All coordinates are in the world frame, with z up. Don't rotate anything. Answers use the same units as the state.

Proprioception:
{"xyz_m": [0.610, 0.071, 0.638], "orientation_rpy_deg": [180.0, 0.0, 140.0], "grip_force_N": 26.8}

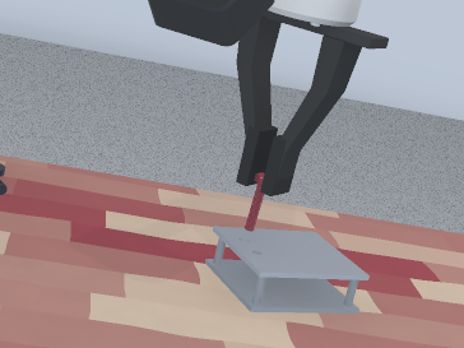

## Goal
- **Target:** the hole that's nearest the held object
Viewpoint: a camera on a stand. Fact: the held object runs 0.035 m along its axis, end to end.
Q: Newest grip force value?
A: 26.8 N

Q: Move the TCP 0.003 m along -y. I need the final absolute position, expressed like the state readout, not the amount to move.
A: [0.610, 0.068, 0.638]
